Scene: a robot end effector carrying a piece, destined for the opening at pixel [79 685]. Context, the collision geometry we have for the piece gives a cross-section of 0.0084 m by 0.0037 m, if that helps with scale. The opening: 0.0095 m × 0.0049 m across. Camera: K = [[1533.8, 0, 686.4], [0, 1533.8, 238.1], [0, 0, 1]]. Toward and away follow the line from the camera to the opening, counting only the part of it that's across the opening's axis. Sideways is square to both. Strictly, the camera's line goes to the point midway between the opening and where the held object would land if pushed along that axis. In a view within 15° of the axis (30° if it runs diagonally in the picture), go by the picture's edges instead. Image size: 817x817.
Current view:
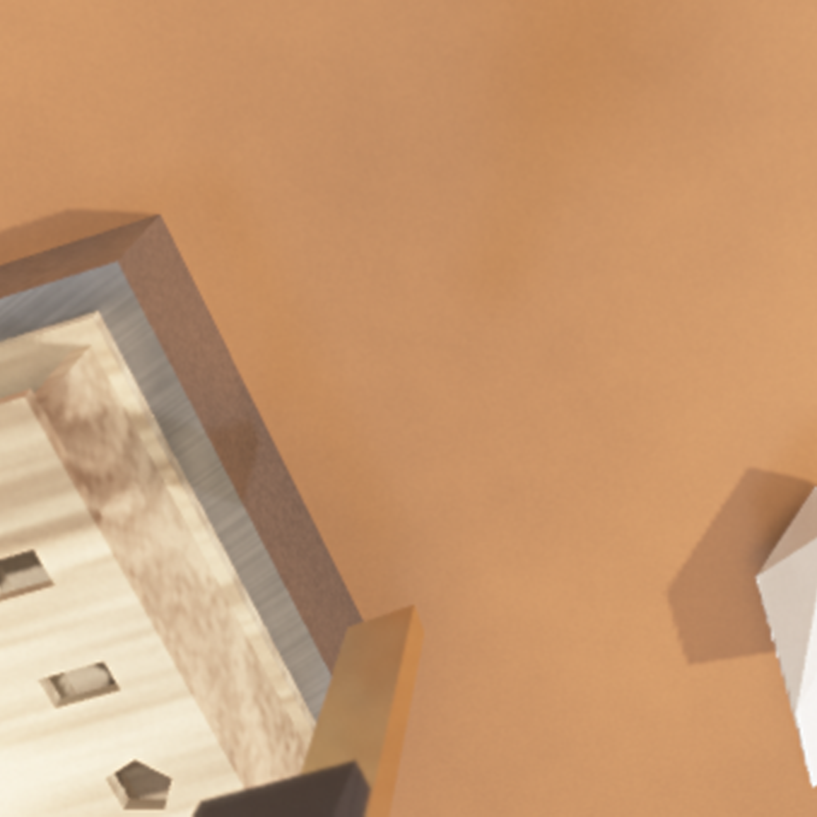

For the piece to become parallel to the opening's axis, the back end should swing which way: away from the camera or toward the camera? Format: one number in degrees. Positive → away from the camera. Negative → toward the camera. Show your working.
Tip at (386, 629)
30 mm back along its center line: (357, 740)
If it were straight, that would be at (329, 811)
The difference has a component of 67.2 px toward the camera
At about 7.79 px/mm, that's 67.2 / 7.79 = 8.6 mm
Its back end leans asin(8.6 / 30) = 17° that way, so its tip points away from the camera
Answer: +17

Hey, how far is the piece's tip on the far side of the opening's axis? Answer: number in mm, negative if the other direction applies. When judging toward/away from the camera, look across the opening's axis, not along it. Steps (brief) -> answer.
Tip at (386, 629), opening at (79, 685)
Gap along the axis ≈ 7.7 mm
Pushed straight in, it lands at (398, 591)
Its miss has a component of 202.9 px toward the camera
Scale that way ≈ 6.38 px/mm
Offset = 202.9 / 6.38 = 31.8 mm
Answer: -31.8
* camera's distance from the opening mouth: 22.0 cm
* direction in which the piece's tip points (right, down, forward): [-0.10, -0.12, 0.99]
